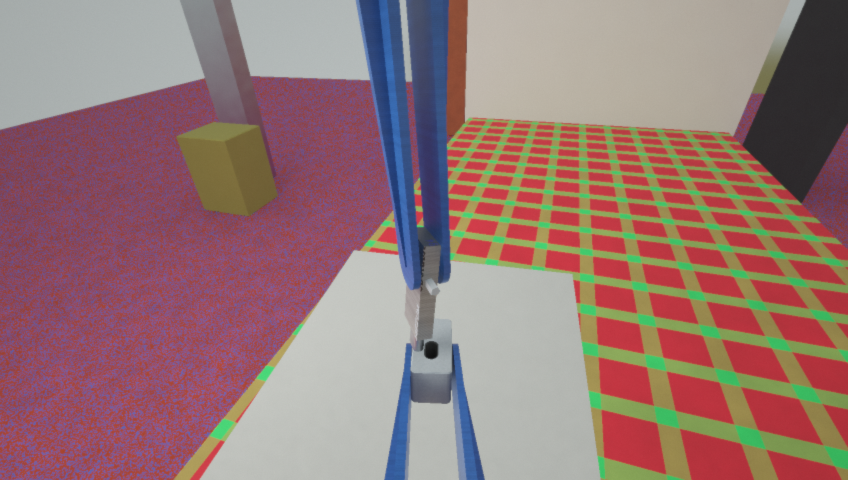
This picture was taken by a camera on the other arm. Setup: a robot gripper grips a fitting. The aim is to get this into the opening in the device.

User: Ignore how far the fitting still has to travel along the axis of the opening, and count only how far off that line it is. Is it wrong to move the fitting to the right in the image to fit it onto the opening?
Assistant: No
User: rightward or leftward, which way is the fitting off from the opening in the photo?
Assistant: leftward
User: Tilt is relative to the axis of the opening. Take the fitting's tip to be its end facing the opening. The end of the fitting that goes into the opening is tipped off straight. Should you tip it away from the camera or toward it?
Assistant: away
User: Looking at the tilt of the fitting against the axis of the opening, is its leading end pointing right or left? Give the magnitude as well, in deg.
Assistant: Left, 4 degrees
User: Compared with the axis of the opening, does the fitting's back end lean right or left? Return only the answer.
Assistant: Right
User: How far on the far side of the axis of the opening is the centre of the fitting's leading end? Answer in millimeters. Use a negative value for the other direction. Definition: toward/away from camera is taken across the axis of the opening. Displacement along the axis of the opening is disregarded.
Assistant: 0.6
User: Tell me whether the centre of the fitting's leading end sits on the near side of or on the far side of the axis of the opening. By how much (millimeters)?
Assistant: Far side, 0.6 mm
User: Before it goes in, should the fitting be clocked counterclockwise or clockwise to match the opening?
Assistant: clockwise
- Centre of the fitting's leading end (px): (416, 344)
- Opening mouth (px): (431, 349)
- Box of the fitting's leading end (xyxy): [410, 338, 423, 351]
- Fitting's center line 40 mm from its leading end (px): (423, 249)
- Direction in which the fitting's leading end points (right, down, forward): [-0.07, 0.91, 0.41]
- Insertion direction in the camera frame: [0.00, 0.87, 0.49]
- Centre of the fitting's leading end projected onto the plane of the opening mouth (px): (416, 348)
